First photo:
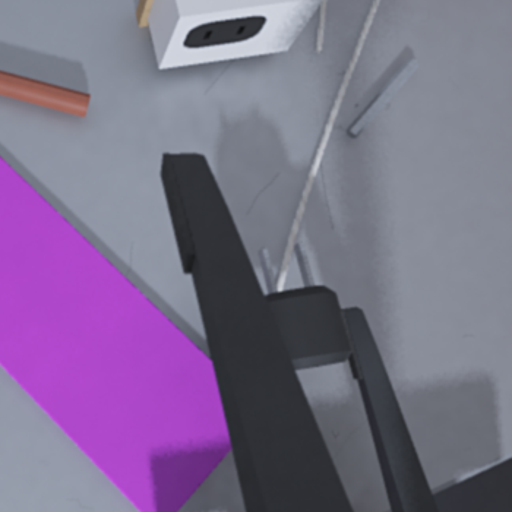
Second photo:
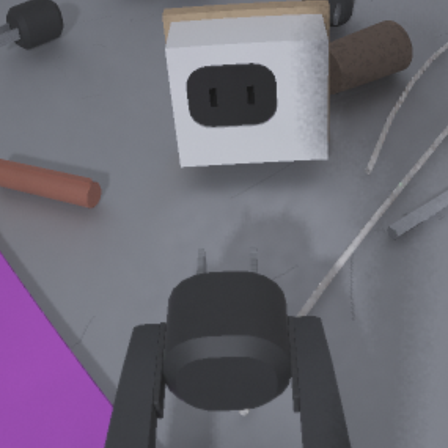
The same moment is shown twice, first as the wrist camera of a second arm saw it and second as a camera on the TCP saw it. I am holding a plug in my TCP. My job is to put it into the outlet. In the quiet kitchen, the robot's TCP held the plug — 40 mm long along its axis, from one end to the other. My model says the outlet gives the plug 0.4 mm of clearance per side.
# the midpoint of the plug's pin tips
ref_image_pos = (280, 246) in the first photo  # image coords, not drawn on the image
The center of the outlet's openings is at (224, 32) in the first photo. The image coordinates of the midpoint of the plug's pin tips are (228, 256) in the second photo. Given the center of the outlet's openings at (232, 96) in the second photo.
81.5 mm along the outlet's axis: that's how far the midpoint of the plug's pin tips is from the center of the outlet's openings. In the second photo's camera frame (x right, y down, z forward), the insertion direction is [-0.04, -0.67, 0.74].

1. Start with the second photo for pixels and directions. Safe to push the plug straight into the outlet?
Yes. It's lined up and straight, so guide it straight in.

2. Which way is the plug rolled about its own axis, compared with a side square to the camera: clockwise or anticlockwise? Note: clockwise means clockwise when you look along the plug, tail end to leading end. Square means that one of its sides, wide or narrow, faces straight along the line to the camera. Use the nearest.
Anticlockwise
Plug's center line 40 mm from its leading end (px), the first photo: (311, 366)
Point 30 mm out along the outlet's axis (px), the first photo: (243, 106)
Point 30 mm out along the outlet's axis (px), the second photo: (230, 143)
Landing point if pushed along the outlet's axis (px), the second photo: (231, 96)
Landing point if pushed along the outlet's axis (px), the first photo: (223, 32)

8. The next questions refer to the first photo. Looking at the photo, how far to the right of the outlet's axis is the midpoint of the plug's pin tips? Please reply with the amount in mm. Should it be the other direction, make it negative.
0
